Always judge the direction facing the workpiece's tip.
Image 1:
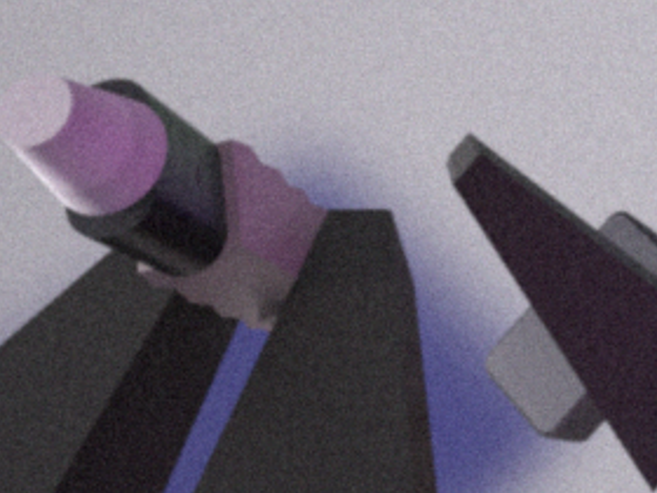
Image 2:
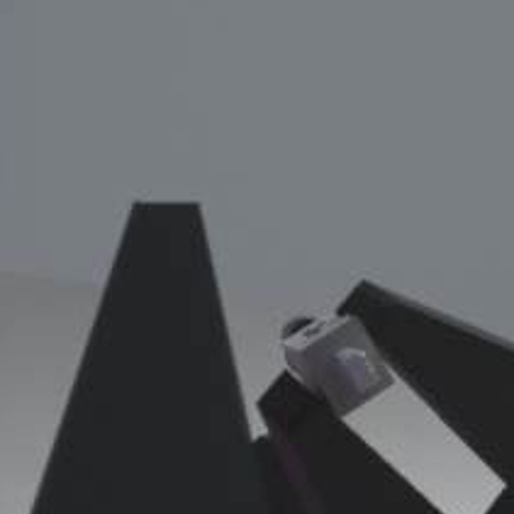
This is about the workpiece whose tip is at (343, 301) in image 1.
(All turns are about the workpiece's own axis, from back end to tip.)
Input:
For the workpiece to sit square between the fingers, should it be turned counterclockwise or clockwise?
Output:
Counterclockwise
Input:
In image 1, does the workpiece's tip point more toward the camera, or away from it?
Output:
Away
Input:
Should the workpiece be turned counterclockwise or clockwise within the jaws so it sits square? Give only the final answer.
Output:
Counterclockwise
